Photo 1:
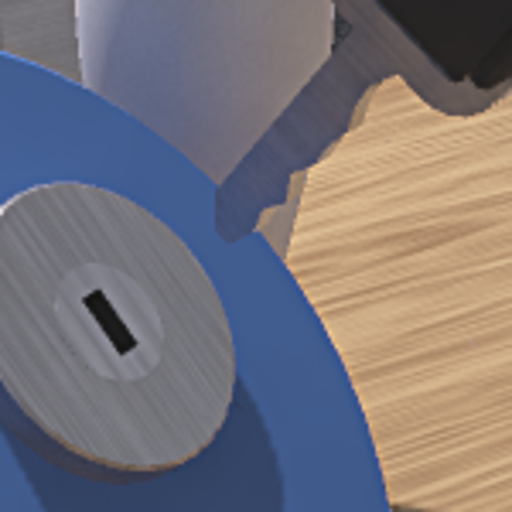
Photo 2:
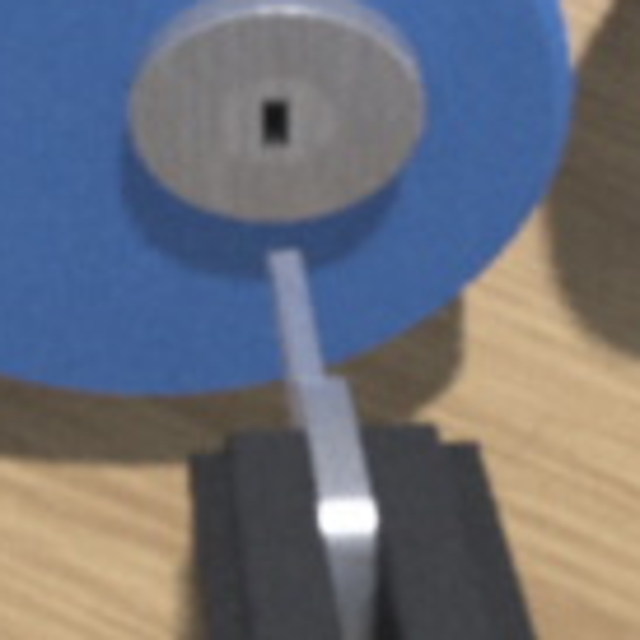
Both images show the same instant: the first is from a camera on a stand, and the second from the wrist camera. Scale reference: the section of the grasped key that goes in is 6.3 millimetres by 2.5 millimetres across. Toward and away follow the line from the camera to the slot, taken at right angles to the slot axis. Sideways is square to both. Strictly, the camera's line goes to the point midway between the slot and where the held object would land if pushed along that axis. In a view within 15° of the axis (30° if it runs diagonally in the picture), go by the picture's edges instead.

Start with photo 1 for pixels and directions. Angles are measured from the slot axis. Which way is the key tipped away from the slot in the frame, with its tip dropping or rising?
dropping
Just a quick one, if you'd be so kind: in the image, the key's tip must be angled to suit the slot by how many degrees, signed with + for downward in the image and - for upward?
-10°
